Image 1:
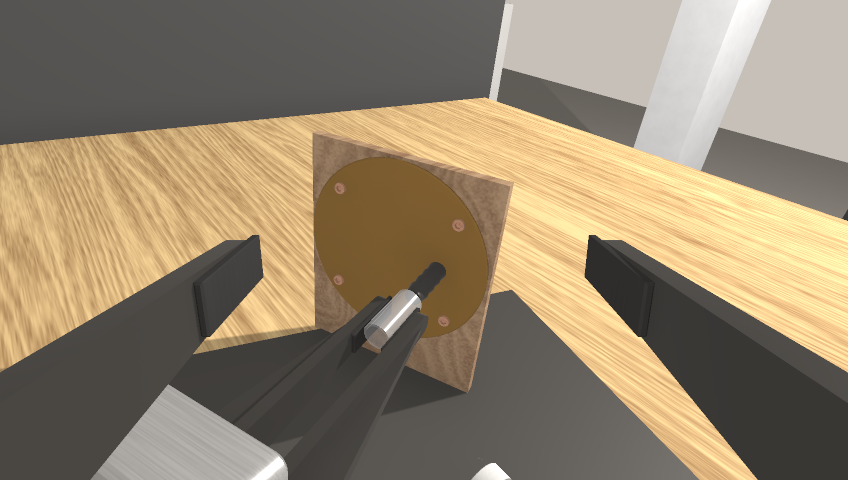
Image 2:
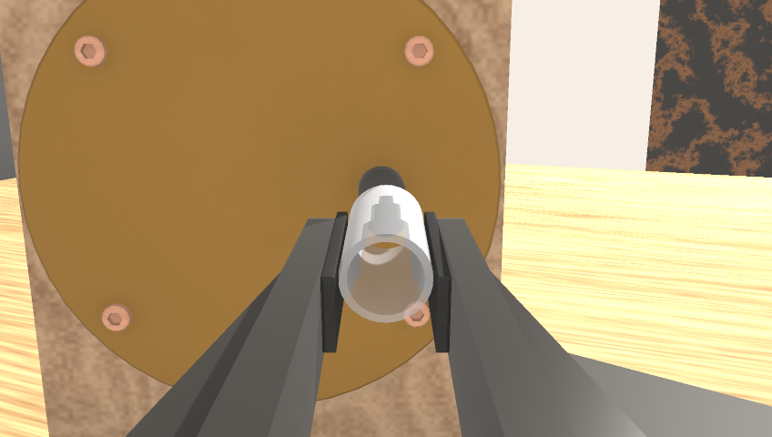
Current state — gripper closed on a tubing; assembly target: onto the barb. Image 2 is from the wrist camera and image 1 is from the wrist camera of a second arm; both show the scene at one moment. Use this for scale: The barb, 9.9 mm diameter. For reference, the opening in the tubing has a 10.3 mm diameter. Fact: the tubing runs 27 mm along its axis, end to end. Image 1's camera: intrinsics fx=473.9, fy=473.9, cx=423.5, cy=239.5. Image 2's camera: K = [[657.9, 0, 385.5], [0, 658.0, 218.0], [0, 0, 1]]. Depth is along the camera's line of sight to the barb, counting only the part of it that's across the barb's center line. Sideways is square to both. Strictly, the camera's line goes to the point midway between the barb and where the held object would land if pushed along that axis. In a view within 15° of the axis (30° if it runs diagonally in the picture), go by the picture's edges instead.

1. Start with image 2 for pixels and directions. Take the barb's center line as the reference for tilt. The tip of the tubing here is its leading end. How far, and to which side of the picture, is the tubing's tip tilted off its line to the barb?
2° to the right
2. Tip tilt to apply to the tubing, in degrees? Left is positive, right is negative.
+2°
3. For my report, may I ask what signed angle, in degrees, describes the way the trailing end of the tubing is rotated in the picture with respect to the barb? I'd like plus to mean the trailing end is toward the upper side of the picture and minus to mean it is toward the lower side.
-4°
